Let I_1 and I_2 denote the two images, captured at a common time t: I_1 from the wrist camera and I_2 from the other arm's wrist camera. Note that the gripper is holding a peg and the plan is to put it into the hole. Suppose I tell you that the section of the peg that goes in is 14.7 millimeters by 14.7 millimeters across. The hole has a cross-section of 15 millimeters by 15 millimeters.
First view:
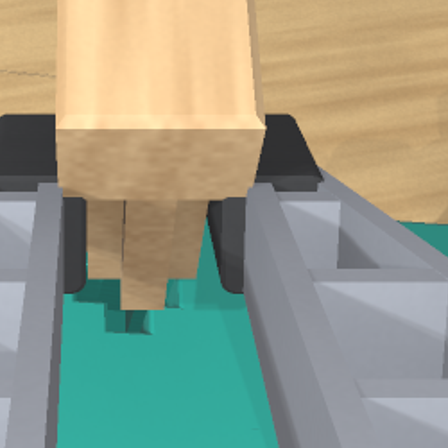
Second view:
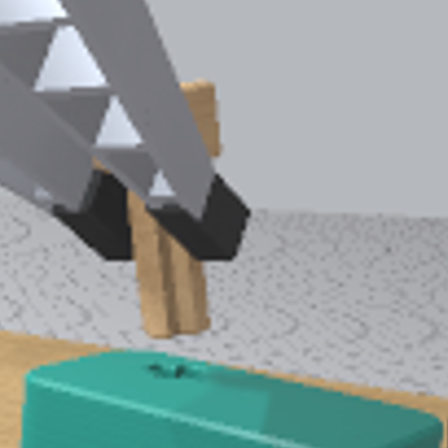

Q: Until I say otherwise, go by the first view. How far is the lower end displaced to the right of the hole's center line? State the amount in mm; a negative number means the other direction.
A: 0.8
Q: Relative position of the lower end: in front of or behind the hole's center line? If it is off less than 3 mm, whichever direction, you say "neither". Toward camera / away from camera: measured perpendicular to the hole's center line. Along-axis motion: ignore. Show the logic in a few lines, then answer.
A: The first view: lower end at (141, 261), hole at (128, 283)
The second view: lower end at (177, 332), hole at (178, 371)
Let g be the gap along the axis, d the offset away from the first view's camera, and s the offset to the right in the first view
s ≈ 0.8 mm
In the first view it looks 3.3 mm out along the axis: 0.53 g + 0.85 d = 3.3
In the second view it looks 9.0 mm out along the axis: 0.97 g + 0.15 d - 0.17 s = 9.0
Solving: g = 9.8 mm, d = -2.2 mm
Final answer: neither
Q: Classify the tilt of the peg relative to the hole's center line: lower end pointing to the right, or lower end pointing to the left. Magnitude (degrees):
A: 5° right
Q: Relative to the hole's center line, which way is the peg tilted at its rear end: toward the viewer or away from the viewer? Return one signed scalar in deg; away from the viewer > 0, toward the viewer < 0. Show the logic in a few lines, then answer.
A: Lower end at (141, 261)
50 mm back along its center line: (155, 66)
If it were straight, that would be at (216, 19)
The difference has a component of 56.8 px toward the viewer
At about 6.81 px/mm, that's 56.8 / 6.81 = 8.3 mm
Its rear end leans asin(8.3 / 50) = 10° that way, so its lower end points away from the viewer
Final answer: -10
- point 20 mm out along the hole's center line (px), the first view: (151, 206)
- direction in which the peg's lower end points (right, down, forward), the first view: [0.00, 0.56, 0.83]
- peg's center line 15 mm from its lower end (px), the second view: (169, 268)
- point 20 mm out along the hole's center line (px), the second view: (185, 286)
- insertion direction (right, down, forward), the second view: [-0.07, 0.98, 0.19]
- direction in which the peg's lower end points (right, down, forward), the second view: [0.12, 0.97, 0.21]
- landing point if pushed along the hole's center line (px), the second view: (173, 373)
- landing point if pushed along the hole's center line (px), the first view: (130, 297)
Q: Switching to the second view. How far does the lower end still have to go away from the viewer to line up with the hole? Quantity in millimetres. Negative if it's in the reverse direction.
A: 2.0
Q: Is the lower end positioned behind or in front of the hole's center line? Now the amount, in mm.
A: 2.0 mm in front
